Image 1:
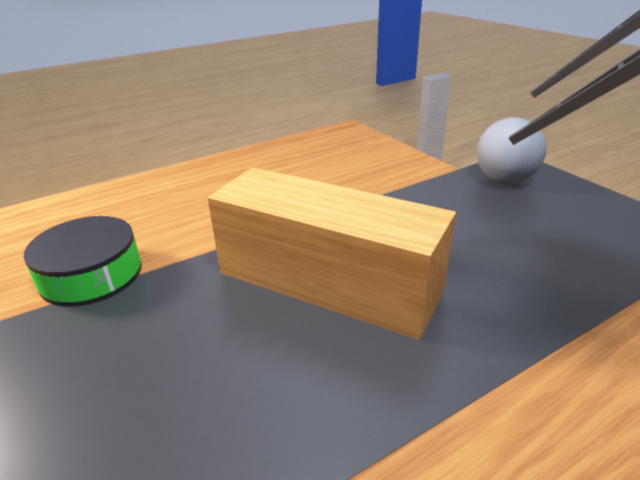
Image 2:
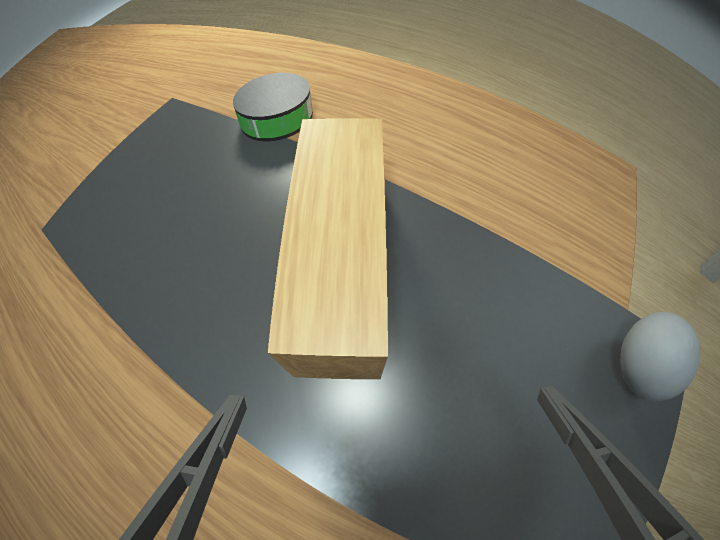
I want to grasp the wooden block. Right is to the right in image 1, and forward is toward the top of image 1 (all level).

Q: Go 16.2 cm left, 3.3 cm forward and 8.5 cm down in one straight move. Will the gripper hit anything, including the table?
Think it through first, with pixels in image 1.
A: Path of the gripper's tip: (523, 115) to (273, 213)
Height above the table: 15.3 cm to 6.8 cm
After 16.8 cm, a finger hits the wooden block at (322, 182).
Answer: Yes.
